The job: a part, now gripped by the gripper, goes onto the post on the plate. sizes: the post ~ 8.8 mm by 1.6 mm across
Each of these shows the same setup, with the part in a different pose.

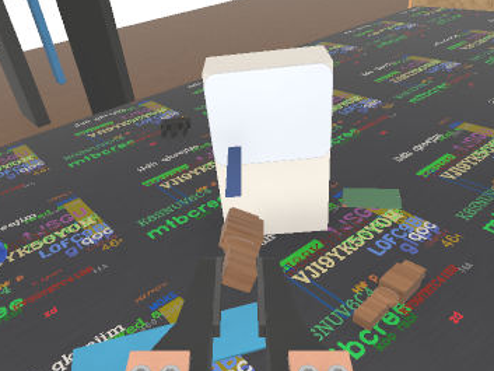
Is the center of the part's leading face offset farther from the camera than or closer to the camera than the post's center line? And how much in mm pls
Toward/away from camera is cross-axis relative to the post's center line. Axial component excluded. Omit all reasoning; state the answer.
2.4 mm closer
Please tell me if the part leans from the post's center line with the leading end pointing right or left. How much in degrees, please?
2 degrees right
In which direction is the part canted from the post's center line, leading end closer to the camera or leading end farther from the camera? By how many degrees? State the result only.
13 degrees farther
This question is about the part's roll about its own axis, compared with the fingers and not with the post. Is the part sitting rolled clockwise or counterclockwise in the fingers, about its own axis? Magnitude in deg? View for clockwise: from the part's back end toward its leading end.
20 degrees clockwise
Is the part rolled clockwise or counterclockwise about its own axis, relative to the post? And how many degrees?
26 degrees clockwise
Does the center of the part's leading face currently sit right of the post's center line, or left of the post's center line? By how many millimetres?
5.3 mm right
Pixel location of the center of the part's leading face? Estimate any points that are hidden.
(243, 217)
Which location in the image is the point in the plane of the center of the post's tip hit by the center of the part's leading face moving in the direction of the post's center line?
(243, 192)
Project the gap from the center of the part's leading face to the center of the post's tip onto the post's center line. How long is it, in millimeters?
23.5 mm

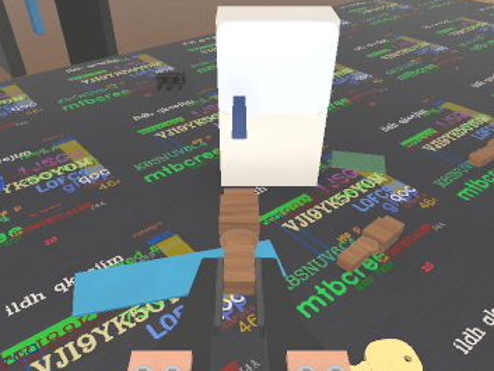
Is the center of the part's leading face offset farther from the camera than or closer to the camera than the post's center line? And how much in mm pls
0.0 mm
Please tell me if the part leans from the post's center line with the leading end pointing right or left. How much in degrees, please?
0 degrees
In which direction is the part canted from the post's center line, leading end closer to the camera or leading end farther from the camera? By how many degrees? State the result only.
0 degrees
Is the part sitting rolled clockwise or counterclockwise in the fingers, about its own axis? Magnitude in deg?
0 degrees
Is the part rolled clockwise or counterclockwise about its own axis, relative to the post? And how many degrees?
0 degrees
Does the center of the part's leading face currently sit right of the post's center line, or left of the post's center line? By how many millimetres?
0.0 mm
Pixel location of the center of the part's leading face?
(239, 193)
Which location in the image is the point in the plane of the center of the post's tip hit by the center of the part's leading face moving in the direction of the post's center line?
(239, 137)
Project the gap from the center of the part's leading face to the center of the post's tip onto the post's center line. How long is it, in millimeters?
56.2 mm

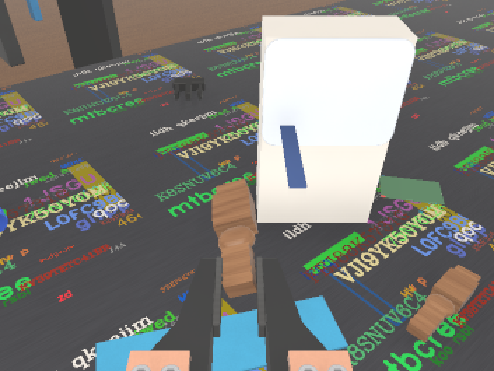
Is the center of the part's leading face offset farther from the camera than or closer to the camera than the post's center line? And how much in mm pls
3.3 mm closer
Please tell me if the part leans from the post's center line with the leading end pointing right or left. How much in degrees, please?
3 degrees left
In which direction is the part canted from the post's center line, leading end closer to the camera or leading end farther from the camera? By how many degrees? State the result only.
3 degrees closer
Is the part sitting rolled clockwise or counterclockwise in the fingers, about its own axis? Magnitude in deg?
17 degrees counterclockwise
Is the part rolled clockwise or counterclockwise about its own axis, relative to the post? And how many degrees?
17 degrees counterclockwise
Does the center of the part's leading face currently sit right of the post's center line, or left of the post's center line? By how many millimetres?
30.9 mm left
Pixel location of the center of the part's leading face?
(232, 187)
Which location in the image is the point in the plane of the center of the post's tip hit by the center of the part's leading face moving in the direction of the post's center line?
(232, 186)
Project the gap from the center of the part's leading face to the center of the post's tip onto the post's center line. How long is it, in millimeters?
0.7 mm
